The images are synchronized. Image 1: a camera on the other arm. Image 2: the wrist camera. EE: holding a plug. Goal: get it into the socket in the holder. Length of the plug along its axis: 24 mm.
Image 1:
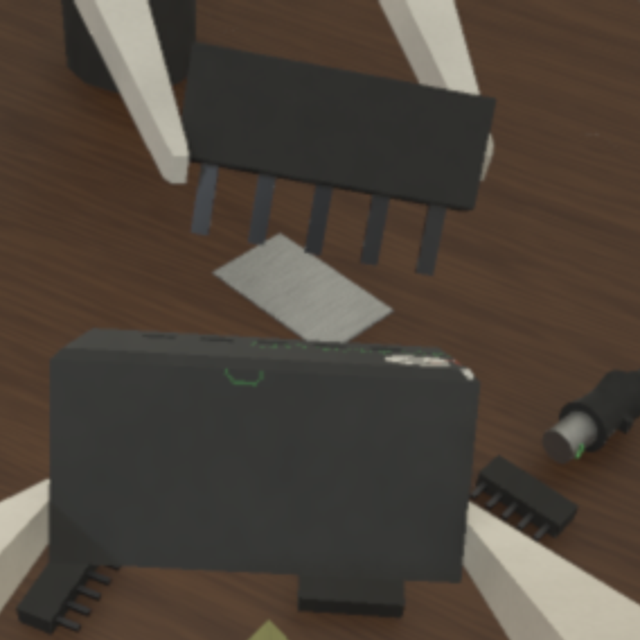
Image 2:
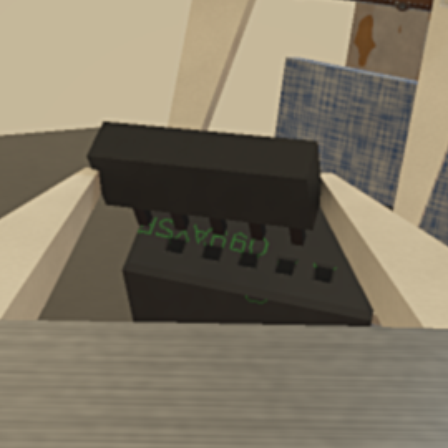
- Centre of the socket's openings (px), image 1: (273, 342)
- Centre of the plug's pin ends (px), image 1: (312, 254)
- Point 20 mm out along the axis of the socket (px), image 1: (281, 194)
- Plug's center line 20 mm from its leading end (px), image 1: (338, 106)
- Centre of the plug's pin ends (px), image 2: (220, 230)
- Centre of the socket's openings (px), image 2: (248, 258)
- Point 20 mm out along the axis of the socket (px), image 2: (247, 198)
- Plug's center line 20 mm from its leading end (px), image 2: (203, 163)
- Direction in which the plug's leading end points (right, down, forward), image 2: [0.15, 0.61, 0.78]
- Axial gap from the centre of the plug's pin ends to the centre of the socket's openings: 12.3 mm
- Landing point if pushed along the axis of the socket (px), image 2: (222, 266)
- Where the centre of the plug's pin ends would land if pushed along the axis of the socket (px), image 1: (306, 342)

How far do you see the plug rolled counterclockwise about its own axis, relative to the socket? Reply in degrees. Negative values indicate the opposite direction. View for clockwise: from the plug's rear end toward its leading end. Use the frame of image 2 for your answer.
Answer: -1

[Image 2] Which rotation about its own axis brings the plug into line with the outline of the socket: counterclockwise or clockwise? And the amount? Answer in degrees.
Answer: Counterclockwise, 1°

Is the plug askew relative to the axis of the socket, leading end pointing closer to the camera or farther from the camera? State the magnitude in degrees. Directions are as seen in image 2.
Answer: Closer, 1°

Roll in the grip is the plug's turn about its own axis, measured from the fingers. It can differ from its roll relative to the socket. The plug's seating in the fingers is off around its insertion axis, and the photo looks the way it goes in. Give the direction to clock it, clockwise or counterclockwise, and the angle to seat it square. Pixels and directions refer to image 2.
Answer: counterclockwise, 15°

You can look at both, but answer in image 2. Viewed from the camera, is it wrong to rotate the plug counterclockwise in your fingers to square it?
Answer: No

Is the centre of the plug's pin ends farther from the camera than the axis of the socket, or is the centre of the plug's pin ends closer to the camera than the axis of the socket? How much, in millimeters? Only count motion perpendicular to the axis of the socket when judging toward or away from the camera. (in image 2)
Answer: Closer, 1.7 mm

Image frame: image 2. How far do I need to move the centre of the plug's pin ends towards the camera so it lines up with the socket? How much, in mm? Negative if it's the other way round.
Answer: -1.7

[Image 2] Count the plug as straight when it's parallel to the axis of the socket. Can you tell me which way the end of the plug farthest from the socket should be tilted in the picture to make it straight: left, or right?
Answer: Right
